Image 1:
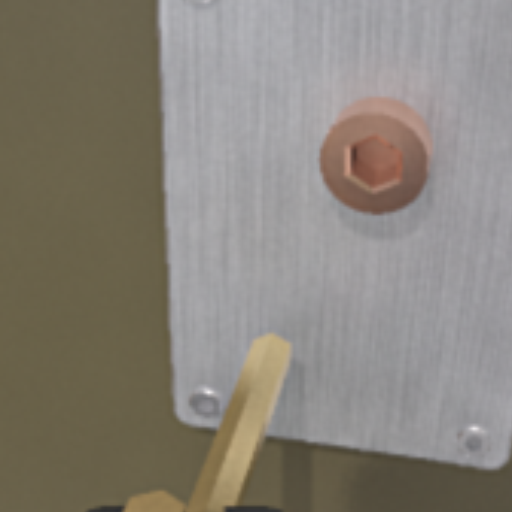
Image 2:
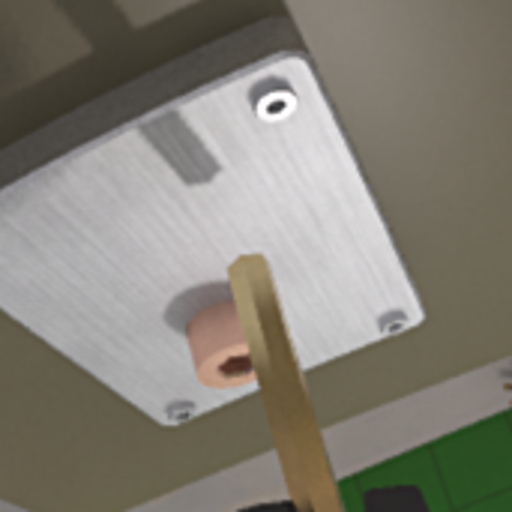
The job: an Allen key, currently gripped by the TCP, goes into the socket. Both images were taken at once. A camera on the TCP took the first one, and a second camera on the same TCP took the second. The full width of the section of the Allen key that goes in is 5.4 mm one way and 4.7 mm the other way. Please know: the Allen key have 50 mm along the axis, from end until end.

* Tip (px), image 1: (272, 349)
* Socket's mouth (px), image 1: (373, 164)
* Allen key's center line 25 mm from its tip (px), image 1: (225, 478)
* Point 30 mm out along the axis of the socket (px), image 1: (335, 272)
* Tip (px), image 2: (247, 264)
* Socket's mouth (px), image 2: (238, 366)
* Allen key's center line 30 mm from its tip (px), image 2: (311, 484)
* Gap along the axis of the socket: 2 mm
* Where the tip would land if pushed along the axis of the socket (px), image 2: (244, 254)
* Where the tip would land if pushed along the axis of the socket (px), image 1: (275, 342)

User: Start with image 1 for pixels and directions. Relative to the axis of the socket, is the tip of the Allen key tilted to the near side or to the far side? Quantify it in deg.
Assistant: Near side, 4.6°

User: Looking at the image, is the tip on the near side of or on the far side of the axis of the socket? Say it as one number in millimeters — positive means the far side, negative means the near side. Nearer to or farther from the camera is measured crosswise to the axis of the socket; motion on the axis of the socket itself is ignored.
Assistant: 28

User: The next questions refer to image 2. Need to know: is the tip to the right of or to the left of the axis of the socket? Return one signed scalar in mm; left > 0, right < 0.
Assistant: -5

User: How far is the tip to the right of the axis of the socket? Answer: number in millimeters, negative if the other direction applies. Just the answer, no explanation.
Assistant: 5

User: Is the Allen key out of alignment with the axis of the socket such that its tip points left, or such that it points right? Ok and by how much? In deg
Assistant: Right, 1.0°
